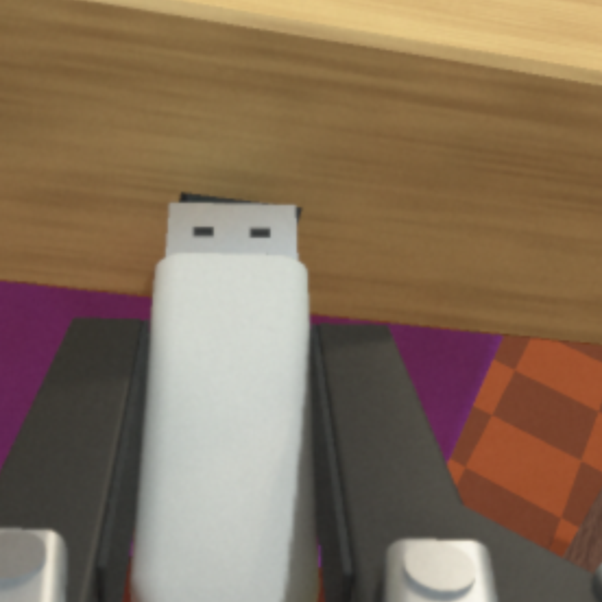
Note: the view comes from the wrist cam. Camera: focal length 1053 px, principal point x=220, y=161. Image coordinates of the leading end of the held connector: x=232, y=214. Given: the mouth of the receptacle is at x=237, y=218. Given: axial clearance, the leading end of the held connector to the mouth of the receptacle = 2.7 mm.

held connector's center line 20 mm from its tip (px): x=229, y=369
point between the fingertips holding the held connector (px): x=229, y=369
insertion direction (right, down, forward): [-0.11, -0.50, 0.86]
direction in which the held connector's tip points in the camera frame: [0.02, -0.74, 0.67]
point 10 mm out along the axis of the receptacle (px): x=249, y=268
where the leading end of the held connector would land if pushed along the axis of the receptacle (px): x=229, y=202
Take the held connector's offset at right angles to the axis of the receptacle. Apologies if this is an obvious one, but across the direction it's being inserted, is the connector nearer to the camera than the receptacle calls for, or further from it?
nearer
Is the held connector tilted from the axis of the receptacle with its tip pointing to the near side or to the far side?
near side
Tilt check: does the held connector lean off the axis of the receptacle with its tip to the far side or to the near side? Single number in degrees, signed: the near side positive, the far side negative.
16
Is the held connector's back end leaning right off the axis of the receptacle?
no
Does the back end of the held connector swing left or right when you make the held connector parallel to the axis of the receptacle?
right
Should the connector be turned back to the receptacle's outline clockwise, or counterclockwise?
clockwise
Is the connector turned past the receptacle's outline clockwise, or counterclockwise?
counterclockwise
